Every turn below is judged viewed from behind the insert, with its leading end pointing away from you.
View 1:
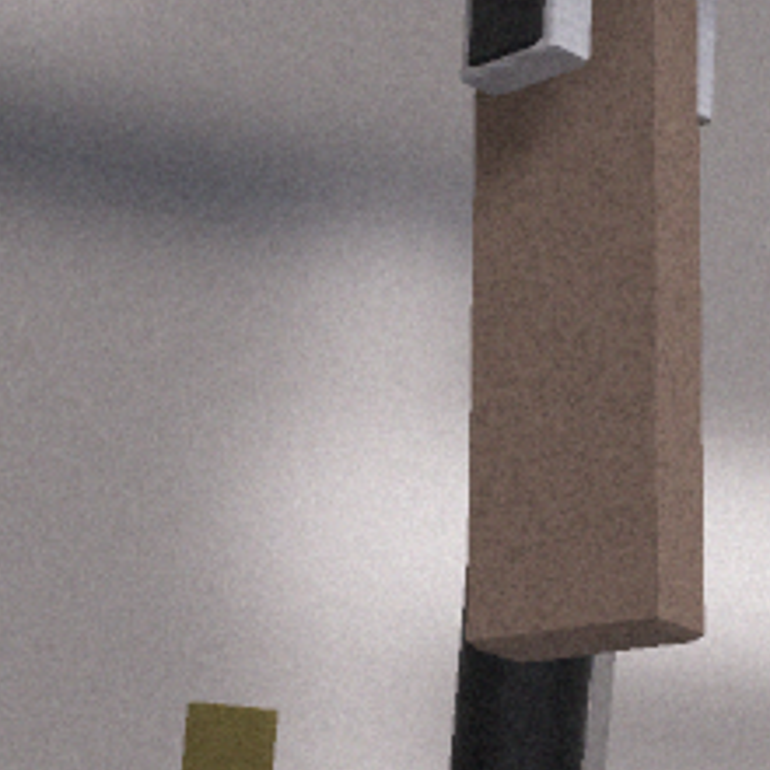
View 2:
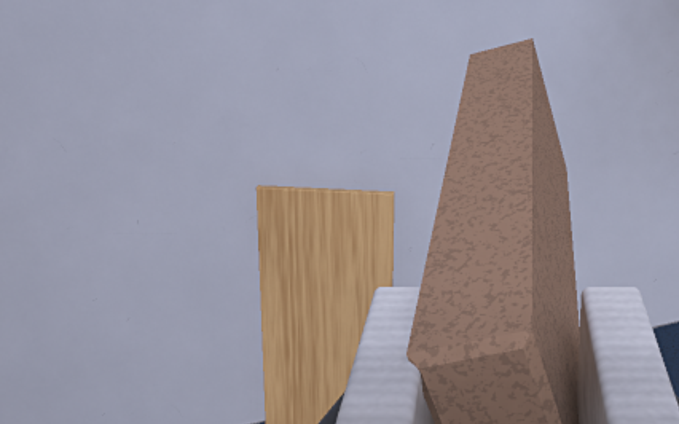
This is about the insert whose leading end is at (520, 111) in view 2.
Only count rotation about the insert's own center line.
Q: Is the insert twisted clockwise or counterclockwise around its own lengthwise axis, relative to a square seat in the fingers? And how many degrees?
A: counterclockwise, 15°
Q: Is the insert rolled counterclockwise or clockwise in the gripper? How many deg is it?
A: counterclockwise, 15°
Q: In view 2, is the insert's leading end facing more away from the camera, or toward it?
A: away
